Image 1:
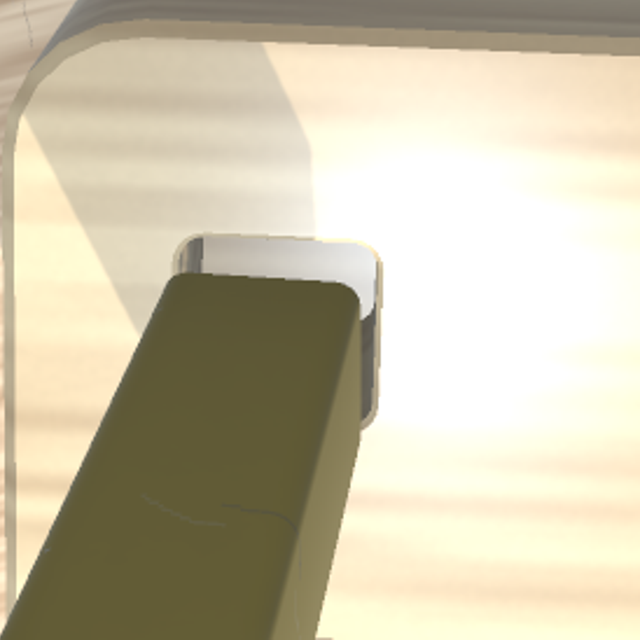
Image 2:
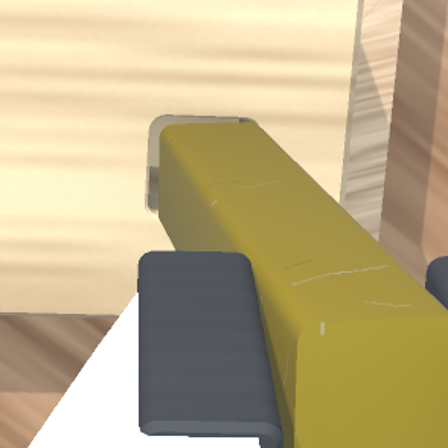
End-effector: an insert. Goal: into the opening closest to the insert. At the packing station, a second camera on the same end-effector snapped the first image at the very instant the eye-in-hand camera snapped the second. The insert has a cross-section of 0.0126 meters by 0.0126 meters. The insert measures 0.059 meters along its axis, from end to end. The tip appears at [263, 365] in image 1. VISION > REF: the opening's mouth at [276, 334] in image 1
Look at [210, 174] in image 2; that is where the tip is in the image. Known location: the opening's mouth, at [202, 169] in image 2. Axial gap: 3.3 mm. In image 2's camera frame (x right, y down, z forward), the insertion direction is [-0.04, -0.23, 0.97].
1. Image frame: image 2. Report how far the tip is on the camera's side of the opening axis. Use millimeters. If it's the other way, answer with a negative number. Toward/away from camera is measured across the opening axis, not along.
+0.4
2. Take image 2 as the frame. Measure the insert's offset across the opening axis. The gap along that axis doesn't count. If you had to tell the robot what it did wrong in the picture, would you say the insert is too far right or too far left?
I'd say it's too far right.
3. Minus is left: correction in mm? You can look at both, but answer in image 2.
-0.8 mm
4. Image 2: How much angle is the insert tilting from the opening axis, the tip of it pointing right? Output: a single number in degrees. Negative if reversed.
-8
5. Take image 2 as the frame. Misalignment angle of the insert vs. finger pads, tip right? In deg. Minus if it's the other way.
-9
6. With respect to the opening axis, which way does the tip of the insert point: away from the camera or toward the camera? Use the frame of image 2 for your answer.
Away
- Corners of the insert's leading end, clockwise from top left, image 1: [163, 270], [360, 283], [361, 458], [170, 443]
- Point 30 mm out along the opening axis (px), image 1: [239, 589]
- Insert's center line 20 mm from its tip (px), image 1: [197, 558]
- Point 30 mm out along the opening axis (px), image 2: [230, 281]
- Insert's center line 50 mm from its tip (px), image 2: [342, 352]
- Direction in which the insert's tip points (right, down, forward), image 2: [-0.16, -0.13, 0.98]
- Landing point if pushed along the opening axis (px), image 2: [208, 164]
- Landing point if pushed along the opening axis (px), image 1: [266, 343]
